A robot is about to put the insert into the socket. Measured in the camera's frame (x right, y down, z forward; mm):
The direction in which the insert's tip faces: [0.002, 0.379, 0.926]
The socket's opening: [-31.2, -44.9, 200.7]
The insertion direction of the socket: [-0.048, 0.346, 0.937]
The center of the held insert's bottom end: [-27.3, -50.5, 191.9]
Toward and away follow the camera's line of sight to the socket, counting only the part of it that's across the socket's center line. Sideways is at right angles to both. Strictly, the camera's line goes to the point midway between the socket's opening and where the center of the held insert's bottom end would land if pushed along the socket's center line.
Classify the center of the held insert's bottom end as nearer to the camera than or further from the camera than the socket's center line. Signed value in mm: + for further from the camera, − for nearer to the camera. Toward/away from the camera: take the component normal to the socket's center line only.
1.5
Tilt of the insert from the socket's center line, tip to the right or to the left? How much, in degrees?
Right, 2 deg
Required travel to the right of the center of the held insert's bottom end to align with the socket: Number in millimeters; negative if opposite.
-3.7
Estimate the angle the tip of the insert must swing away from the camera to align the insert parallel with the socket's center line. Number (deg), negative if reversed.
2
